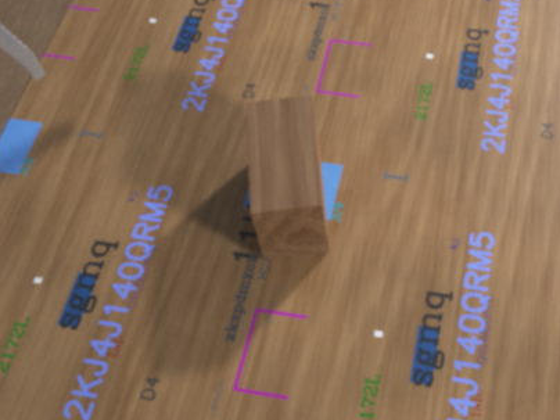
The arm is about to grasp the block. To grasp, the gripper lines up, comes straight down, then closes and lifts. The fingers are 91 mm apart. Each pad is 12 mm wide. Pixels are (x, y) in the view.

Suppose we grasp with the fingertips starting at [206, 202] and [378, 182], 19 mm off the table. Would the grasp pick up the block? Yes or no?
Yes
